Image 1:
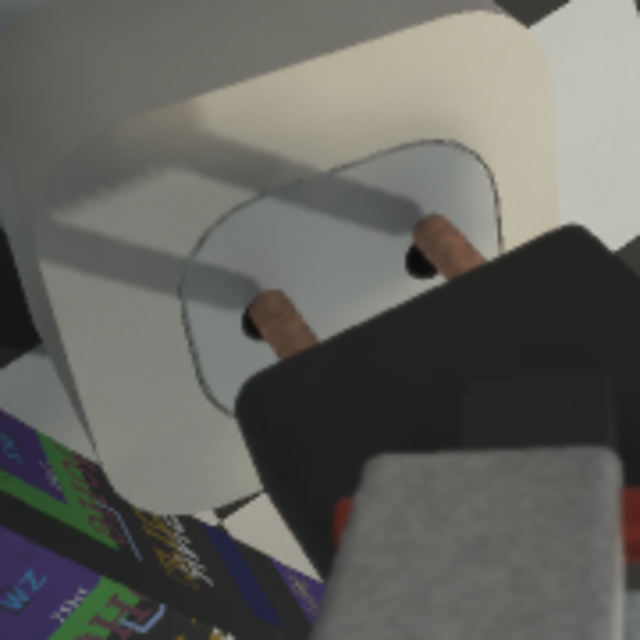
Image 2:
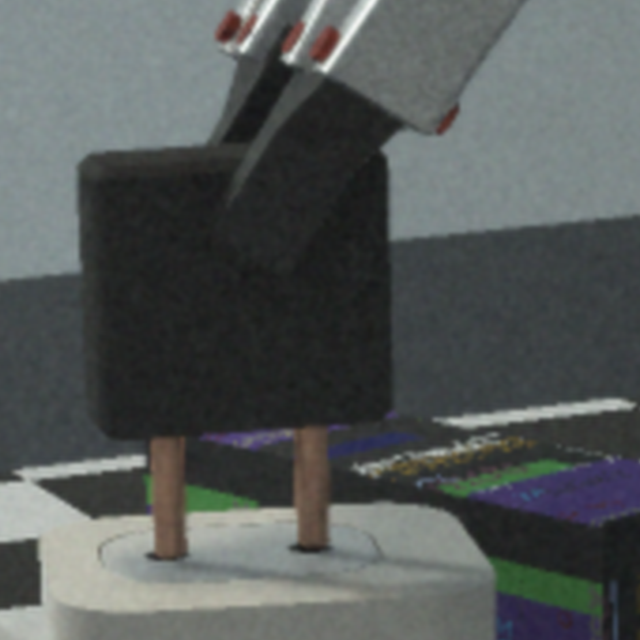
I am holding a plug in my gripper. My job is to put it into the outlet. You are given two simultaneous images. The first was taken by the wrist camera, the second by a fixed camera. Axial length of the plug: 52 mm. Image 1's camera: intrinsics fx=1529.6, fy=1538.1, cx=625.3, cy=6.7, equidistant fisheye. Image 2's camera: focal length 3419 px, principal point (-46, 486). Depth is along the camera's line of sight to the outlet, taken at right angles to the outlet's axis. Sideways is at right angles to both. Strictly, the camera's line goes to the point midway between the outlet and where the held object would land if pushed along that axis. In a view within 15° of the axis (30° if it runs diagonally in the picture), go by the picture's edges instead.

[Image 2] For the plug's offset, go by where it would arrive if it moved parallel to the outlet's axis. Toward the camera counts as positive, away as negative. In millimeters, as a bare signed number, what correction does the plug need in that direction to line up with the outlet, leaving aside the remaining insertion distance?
-3.2

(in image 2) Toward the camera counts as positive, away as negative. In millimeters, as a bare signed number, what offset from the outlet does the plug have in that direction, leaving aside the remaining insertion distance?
3.2

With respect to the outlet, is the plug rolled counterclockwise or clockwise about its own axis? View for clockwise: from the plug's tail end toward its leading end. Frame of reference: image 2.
Counterclockwise

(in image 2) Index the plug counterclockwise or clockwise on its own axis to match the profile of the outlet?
Clockwise

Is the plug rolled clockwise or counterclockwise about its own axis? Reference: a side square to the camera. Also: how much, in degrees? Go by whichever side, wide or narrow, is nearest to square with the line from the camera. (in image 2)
Counterclockwise, 11.3°

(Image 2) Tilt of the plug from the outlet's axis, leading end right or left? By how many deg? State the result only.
0.0°

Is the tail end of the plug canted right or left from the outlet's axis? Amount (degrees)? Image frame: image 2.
0.0°

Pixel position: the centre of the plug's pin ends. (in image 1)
(348, 266)

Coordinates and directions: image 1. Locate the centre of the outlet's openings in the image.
(350, 286)

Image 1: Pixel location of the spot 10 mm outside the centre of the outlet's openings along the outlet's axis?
(391, 337)

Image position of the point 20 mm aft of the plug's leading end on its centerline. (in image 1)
(437, 373)

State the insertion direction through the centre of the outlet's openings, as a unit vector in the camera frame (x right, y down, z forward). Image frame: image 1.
[-0.55, -0.37, 0.75]

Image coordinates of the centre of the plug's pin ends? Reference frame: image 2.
(242, 549)

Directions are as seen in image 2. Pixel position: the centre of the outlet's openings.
(239, 551)

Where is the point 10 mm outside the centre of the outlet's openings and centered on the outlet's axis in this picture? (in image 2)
(236, 477)

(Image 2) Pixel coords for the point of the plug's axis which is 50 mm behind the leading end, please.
(231, 170)

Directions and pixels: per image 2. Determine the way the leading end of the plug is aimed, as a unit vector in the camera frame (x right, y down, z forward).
[0.05, 0.97, 0.23]

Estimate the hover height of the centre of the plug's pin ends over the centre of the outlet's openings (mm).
1.0 mm

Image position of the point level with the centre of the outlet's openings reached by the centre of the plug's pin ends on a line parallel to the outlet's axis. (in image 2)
(242, 557)

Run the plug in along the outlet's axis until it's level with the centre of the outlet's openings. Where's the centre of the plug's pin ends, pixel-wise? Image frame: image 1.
(344, 261)

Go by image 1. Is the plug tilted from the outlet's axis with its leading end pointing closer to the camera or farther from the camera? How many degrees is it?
0.0°
